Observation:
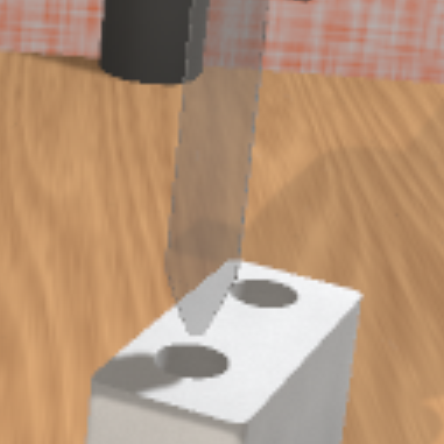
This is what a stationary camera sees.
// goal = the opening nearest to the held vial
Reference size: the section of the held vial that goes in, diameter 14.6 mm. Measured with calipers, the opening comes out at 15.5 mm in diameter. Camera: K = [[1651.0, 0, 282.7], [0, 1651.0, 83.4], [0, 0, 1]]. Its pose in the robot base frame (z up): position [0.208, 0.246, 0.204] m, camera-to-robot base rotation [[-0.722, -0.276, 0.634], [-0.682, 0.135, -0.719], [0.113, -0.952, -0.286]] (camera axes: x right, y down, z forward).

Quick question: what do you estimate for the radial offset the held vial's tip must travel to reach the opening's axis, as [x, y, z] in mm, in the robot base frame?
[0.0, 0.0, 0.0]
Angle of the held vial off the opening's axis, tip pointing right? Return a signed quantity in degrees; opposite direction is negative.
0
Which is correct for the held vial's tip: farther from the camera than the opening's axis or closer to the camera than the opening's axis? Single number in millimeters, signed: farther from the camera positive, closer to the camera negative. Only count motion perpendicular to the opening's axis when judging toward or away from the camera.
0.0
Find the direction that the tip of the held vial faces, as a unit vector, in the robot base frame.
[0.00, 0.00, -1.00]
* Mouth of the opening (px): (191, 360)
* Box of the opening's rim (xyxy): [153, 343, 229, 378]
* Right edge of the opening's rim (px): (229, 364)
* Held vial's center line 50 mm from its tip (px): (220, 97)
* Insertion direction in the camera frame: [-0.11, 0.95, 0.29]
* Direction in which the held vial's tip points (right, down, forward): [-0.11, 0.95, 0.29]
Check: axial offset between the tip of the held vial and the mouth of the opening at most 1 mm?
No
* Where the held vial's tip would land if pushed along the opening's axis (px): (191, 360)
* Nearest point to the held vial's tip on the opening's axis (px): (194, 332)
